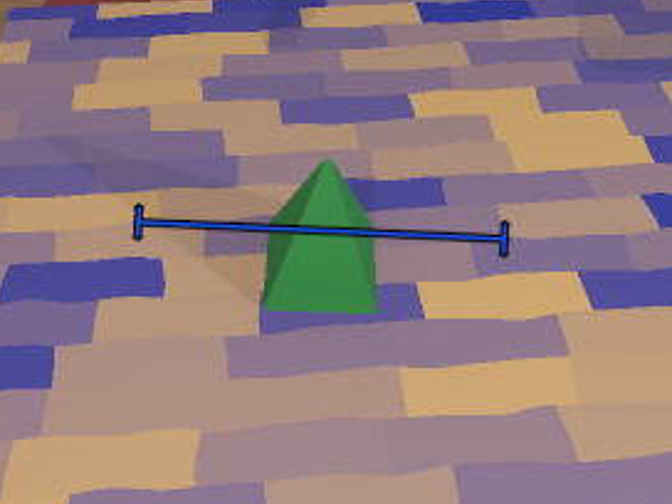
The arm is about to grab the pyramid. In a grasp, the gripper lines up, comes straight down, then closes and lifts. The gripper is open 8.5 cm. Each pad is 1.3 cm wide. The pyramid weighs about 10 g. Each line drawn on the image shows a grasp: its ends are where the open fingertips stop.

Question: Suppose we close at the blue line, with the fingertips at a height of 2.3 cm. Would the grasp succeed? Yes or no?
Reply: Yes
